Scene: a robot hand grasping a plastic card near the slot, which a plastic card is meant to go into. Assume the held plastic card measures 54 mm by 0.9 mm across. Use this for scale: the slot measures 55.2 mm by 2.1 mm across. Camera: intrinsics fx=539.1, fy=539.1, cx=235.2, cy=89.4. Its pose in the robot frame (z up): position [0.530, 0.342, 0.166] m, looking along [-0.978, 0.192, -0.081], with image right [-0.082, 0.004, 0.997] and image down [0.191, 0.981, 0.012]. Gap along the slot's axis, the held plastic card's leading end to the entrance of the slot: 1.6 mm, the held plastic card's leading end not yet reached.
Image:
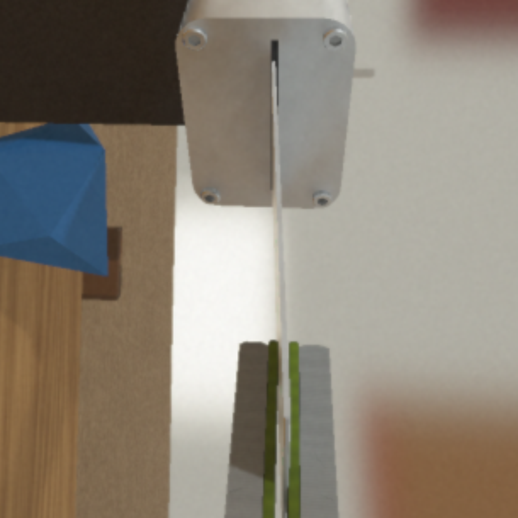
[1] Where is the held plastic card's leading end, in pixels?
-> x=273, y=140
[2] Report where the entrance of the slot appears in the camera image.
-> x=274, y=122
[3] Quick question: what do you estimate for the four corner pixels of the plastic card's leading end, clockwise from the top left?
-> x=271, y=65, x=275, y=65, x=275, y=201, x=272, y=201
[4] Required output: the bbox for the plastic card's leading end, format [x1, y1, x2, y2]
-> [271, 65, 275, 201]
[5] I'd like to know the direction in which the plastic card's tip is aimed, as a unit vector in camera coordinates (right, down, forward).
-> [0.04, -0.58, 0.81]
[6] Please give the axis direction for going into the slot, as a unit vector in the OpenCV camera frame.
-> [0.07, -0.59, 0.80]
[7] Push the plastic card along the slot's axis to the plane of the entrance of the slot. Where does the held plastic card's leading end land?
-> x=273, y=136
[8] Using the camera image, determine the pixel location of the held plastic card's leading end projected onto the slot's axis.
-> x=274, y=126
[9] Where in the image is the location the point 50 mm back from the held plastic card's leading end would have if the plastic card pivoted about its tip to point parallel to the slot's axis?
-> x=270, y=295
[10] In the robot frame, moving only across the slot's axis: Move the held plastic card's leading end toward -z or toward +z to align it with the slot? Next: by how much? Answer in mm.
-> 0 mm
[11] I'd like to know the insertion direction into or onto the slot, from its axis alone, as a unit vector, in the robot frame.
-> [-0.91, -0.42, 0.00]
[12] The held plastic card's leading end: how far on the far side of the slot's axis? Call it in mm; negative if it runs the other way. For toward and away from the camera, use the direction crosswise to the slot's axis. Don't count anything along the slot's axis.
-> 5
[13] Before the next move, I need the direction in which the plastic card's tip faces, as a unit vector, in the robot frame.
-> [-0.91, -0.41, -0.04]
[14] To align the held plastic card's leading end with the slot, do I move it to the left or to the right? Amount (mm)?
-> 0 mm
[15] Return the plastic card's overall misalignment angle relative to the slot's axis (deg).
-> 2°
